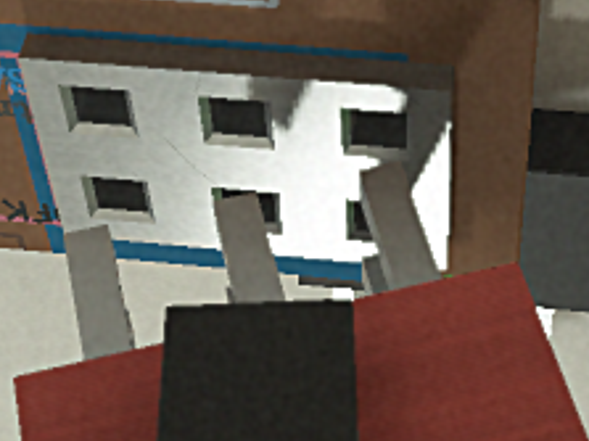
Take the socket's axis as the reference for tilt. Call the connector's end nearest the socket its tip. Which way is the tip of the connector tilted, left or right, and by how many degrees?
Left, 22 degrees
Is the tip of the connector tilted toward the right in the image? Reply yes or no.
no
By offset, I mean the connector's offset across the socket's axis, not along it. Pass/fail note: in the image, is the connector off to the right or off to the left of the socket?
Off to the right
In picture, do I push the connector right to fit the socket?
No
